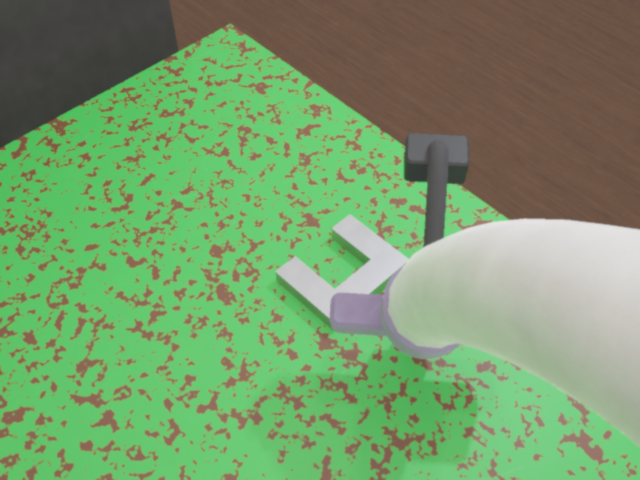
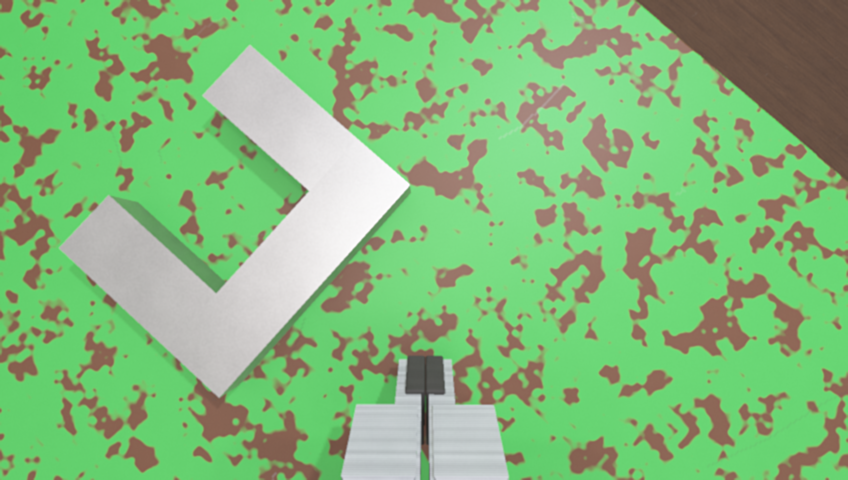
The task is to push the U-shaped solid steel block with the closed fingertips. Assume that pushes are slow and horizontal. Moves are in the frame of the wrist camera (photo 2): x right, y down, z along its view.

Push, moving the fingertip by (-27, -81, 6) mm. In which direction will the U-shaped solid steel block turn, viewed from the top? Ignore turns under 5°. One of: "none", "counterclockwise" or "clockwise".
counterclockwise

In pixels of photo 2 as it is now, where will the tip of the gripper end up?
(350, 149)

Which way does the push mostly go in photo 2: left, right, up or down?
up

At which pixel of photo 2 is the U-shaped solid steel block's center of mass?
(256, 230)

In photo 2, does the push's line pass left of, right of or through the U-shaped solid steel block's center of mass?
Right of it
